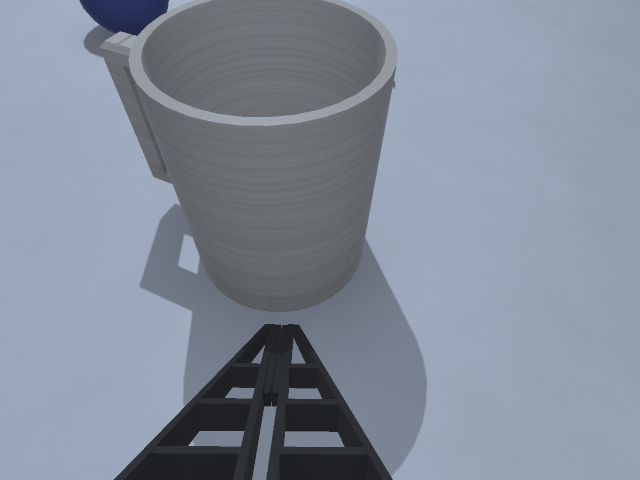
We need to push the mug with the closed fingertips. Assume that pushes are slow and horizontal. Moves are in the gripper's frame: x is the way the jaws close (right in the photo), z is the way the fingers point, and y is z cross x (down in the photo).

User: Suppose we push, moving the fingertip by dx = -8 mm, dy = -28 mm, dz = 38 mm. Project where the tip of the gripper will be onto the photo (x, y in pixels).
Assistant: (269, 222)

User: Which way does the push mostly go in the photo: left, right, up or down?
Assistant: up

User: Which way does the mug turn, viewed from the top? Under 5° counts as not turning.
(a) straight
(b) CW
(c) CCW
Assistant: a

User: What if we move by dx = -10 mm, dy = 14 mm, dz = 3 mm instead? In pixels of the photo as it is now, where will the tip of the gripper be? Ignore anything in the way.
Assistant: (254, 361)

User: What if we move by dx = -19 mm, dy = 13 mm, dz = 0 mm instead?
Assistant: (226, 364)

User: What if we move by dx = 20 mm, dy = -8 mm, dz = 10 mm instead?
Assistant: (339, 298)

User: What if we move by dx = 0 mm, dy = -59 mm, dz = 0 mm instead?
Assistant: (280, 150)
